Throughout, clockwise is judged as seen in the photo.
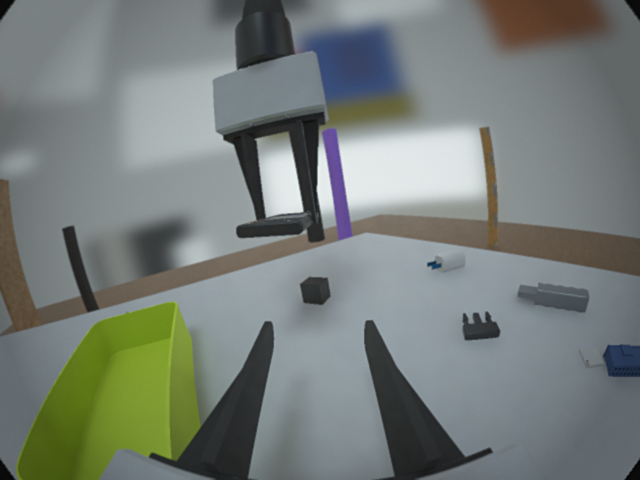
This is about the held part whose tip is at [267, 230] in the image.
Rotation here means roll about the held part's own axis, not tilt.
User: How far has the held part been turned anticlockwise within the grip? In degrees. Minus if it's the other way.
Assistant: -5
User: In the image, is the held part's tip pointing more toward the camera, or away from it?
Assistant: Toward
